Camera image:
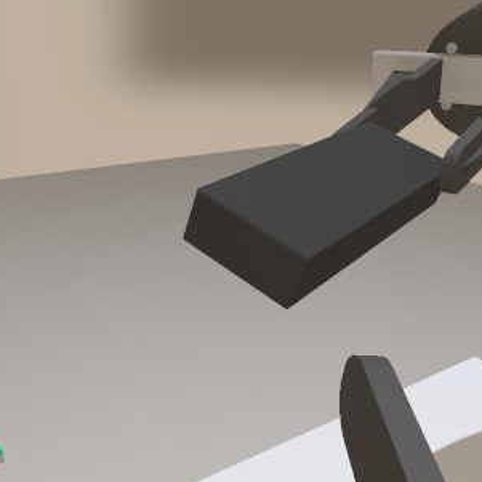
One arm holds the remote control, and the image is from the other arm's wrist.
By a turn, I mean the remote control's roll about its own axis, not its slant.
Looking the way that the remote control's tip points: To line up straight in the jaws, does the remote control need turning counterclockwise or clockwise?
clockwise
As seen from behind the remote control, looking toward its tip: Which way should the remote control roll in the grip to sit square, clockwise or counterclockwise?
clockwise
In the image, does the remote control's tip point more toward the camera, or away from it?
toward
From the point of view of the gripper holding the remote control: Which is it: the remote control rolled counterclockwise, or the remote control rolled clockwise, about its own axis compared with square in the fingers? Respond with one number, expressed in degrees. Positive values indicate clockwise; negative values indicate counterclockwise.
-19
